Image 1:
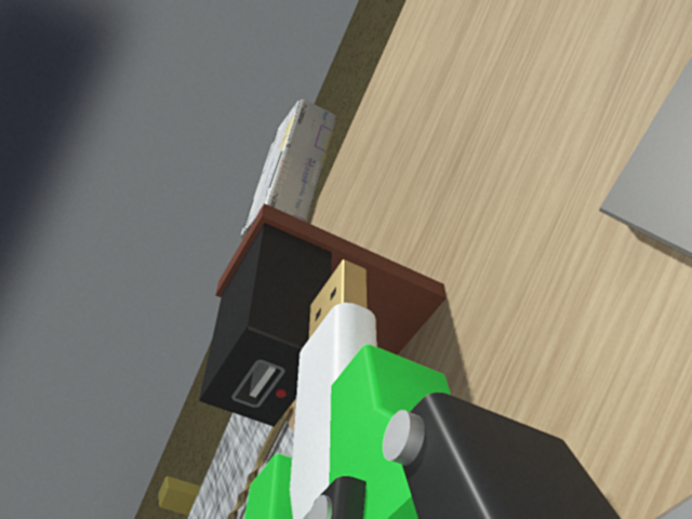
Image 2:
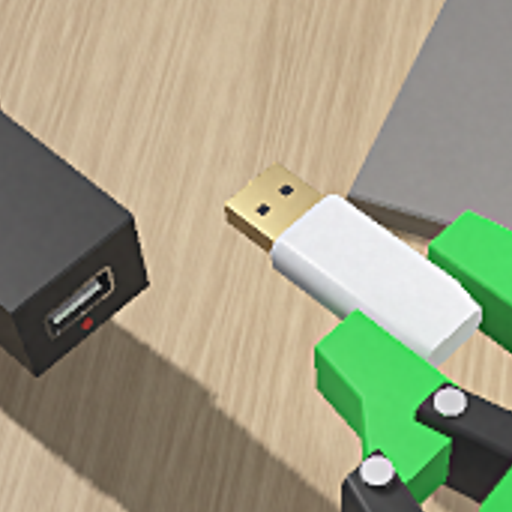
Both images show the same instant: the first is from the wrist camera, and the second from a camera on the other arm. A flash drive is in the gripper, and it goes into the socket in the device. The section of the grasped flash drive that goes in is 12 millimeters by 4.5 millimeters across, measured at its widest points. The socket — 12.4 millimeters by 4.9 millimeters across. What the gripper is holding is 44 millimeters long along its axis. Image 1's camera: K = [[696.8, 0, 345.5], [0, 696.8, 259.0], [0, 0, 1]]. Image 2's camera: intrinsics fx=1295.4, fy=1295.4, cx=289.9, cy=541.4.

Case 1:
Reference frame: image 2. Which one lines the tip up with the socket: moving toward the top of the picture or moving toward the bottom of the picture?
down

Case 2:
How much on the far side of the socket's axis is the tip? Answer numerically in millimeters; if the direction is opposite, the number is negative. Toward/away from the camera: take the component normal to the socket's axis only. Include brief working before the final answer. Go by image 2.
Image 2: tip at (250, 190), socket at (79, 302)
Image 1: tip at (337, 287), socket at (257, 384)
Let g be the gap along the axis, d the offset away from image 2's camera, and s the offset downward in image 2
s ≈ -30.7 mm
In image 2 it looks 9.6 mm out along the axis: 0.84 g + 0.55 d + 0.05 s = 9.6
In image 1 it looks 11.4 mm across the axis (right is positive): 1.0 d + 0.09 s = 11.4
Solving: g = 4.0 mm, d = 14.2 mm
Final answer: 14.2

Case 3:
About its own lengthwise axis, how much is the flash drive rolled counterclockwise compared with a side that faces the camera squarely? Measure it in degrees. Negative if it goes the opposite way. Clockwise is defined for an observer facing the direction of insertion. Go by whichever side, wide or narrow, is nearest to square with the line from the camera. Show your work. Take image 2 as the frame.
Across its tip, its midline runs from (224, 212) to (276, 169)
Square to the camera, that would run from (229, 221) to (272, 159)
So it's rolled about 29° clockwise
Final answer: -29
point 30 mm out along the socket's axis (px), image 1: (239, 518)
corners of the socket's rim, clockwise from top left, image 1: (259, 361), (282, 370), (256, 405), (234, 397)
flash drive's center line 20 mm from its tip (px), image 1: (336, 373)
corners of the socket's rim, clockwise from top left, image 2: (46, 317), (106, 269), (111, 288), (53, 336)
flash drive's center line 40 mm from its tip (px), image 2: (435, 328)
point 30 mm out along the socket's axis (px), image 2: (212, 414)
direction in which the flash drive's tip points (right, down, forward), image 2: [-0.71, -0.61, 0.34]
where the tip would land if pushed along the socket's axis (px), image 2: (233, 178)
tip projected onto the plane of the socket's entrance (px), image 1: (338, 272)
